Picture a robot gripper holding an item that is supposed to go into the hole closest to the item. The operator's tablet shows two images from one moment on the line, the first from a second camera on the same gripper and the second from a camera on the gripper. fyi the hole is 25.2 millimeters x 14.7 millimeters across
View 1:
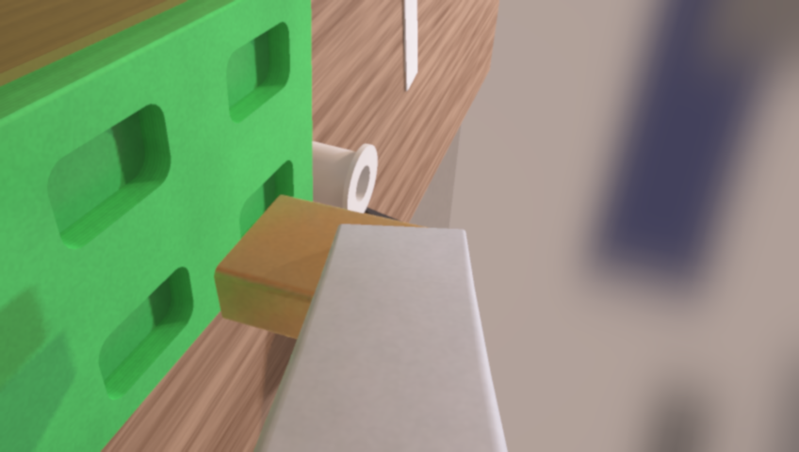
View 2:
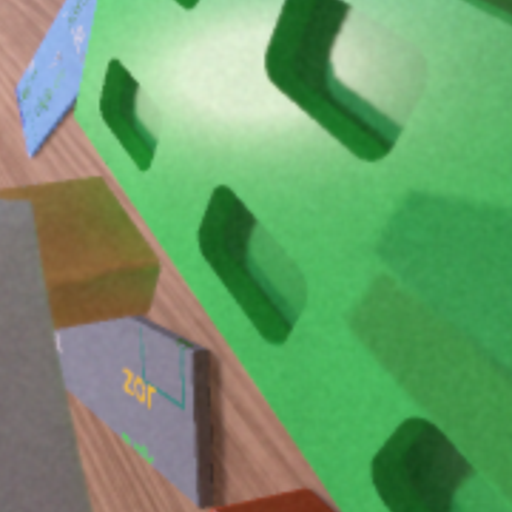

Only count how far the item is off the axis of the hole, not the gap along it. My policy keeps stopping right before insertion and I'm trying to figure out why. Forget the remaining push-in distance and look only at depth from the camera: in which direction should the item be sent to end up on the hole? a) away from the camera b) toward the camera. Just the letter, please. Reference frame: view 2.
a
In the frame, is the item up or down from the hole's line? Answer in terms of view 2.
It's up from the line in the frame.
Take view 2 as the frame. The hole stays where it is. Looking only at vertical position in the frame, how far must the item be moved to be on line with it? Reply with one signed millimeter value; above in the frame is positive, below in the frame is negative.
-5.2 mm
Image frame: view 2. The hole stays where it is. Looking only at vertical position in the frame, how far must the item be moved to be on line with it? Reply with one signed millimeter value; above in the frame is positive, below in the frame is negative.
-5.2 mm
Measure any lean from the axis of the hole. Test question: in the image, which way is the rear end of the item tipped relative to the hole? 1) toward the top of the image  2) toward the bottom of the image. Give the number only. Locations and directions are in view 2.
2
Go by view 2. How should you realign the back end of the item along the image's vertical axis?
Tilt it up
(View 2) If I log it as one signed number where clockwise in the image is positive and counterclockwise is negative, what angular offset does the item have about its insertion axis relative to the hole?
-2°
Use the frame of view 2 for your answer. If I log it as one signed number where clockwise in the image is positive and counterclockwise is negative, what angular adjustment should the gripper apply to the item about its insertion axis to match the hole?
2°
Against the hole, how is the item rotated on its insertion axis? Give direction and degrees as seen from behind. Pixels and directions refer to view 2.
Anticlockwise 2°
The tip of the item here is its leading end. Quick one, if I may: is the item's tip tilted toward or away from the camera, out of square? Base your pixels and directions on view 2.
Toward
